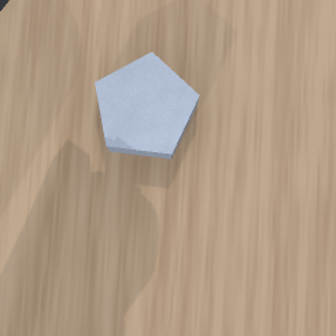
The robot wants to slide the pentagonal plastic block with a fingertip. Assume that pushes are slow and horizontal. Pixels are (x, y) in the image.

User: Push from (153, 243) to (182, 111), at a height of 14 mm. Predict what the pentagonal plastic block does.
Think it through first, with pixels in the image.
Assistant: In the image, it goes mostly up.
The center of mass is at (145, 109).
The push's line passes right of the center of mass.
Pushing up, right of the center of mass, turns it counterclockwise.
Answer: It slides, and turns counterclockwise by about 45° (seen from above).
